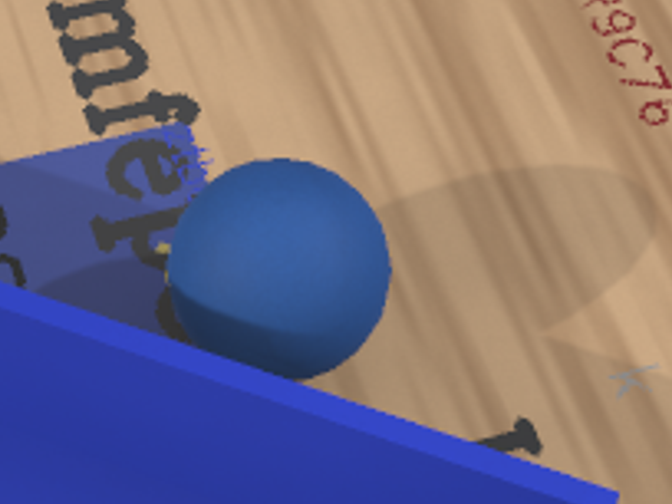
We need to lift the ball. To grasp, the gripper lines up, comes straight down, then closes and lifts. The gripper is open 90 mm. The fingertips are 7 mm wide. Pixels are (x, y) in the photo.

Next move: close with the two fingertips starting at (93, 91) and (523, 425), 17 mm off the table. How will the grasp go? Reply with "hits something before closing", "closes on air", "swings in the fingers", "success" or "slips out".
success
